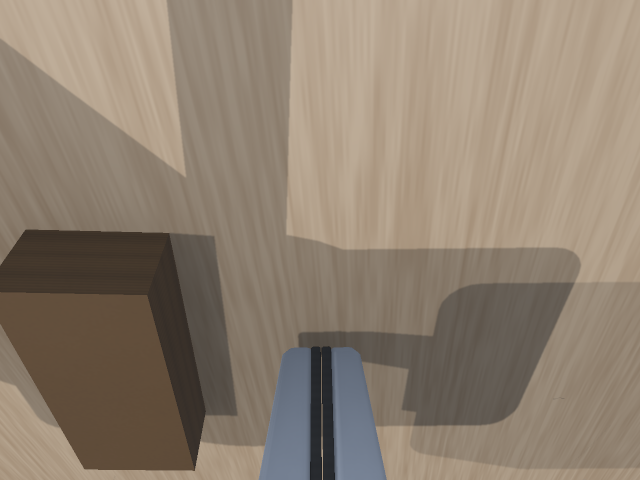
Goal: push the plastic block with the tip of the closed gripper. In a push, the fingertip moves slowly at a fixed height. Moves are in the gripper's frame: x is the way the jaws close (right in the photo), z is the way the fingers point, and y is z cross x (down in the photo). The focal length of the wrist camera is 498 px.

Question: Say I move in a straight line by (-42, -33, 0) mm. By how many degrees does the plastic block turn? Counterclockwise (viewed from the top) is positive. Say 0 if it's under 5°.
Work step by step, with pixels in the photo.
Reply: The push goes from (321, 355) to (72, 239).
In the photo, it goes mostly left.
The center of mass is at (121, 366). Projected to the push's height, it's at (126, 352).
The push's line passes above the center of mass.
Pushing left, above the center of mass, turns it counterclockwise.
Answer: 32
